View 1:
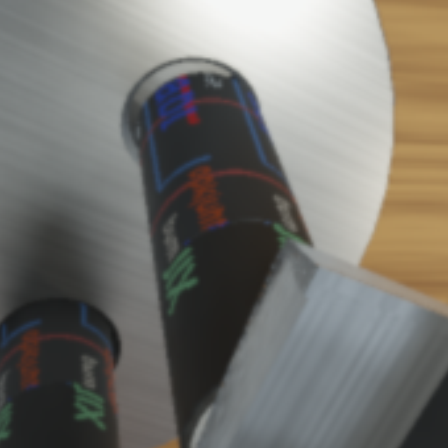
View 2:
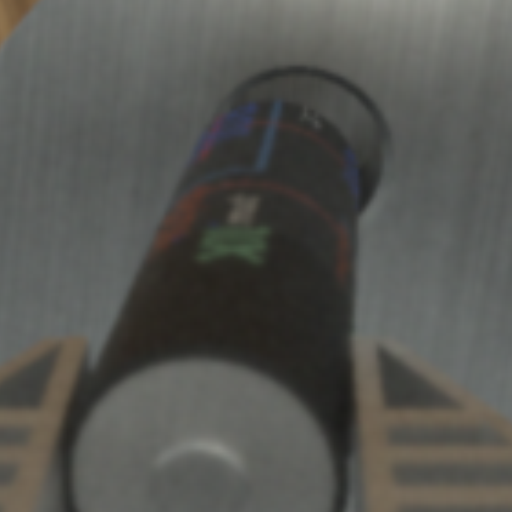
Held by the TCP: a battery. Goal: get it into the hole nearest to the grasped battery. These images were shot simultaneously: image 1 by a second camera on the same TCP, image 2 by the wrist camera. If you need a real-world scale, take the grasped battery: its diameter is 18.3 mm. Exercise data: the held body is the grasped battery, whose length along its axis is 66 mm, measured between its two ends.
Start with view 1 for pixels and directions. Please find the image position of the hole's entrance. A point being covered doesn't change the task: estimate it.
(192, 122)
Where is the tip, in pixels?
(199, 129)
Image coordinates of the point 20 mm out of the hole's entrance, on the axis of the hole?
(209, 186)
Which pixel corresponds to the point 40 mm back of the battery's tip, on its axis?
(241, 285)
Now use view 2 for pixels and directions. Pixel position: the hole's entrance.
(297, 161)
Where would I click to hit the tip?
(273, 183)
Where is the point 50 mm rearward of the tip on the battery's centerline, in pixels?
(226, 382)
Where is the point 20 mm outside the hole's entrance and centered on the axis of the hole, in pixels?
(286, 215)
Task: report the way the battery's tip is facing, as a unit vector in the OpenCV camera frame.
[0.06, -0.24, 0.97]
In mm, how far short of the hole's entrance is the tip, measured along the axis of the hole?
7.0 mm
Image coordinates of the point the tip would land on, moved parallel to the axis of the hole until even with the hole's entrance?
(277, 165)
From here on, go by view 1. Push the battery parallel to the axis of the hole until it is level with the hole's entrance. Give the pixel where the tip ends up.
(194, 108)
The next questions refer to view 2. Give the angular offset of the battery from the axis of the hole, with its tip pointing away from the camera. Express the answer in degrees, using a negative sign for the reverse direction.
-1
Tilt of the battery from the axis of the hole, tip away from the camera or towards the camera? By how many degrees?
Towards, 1°
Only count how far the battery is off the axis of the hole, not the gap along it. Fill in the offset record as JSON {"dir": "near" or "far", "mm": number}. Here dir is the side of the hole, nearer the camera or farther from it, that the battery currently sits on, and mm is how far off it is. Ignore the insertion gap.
{"dir": "far", "mm": 1.0}
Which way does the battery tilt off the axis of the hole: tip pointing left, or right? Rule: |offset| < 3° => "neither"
neither
